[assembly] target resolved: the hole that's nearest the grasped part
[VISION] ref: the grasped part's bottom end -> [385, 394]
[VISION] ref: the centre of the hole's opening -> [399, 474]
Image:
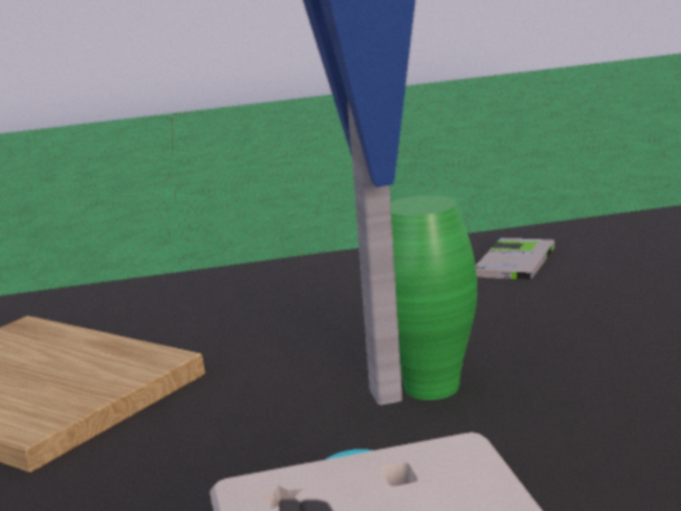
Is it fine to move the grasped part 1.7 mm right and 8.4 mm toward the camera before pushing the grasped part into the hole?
Not yet. Tilt the grasped part's back end 3° away from the camera, pivoting on its tip. Then make that move, and slide it straight in.
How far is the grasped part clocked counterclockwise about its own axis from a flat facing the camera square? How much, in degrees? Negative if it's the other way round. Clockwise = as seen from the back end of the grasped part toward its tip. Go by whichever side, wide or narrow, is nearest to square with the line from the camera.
+14
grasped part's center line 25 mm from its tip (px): [379, 301]
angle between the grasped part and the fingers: 4°
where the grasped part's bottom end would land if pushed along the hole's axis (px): [391, 458]
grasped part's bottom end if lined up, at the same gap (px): [393, 408]
